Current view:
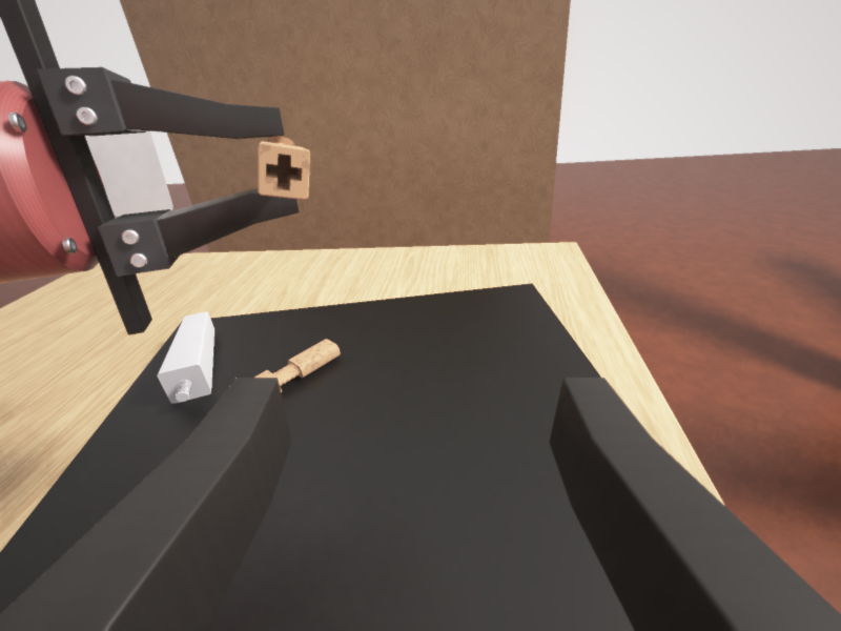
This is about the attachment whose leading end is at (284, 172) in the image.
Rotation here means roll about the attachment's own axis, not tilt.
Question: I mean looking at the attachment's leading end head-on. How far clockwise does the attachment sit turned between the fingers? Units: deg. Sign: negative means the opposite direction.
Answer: 12.7
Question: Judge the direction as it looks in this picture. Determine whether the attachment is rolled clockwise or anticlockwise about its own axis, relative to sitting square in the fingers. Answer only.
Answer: clockwise
